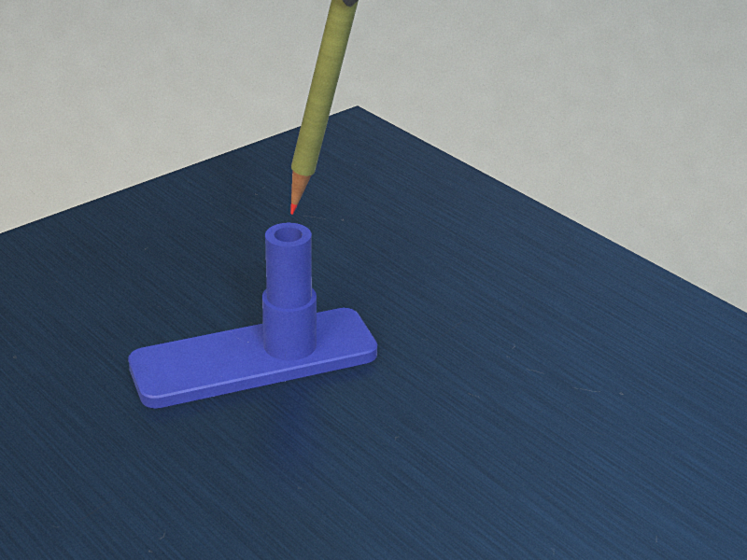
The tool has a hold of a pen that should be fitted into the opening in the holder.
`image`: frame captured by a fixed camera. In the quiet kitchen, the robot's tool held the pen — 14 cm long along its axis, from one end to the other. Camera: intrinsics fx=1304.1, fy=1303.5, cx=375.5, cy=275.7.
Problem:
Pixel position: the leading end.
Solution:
(291, 213)
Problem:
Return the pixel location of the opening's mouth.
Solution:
(288, 234)
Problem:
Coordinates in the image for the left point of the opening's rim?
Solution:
(274, 234)
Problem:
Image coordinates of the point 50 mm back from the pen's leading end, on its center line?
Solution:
(317, 111)
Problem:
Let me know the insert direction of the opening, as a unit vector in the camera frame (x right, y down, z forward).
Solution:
[-0.02, 0.84, 0.55]
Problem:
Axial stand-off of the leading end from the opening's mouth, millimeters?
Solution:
9.0 mm
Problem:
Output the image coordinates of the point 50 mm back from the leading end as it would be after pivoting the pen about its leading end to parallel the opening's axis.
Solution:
(290, 104)
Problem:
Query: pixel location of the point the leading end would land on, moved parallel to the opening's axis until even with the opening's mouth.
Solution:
(292, 232)
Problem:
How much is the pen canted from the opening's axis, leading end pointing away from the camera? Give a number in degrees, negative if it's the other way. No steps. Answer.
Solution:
+4
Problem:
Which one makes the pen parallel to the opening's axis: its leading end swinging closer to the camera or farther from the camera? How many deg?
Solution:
Closer, 4°
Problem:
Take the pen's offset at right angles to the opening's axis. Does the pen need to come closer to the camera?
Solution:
Yes.
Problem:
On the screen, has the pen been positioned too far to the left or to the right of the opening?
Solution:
It has been positioned too far to the right.
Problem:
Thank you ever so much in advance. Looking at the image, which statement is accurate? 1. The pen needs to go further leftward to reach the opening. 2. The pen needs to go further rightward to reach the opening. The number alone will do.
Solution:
1
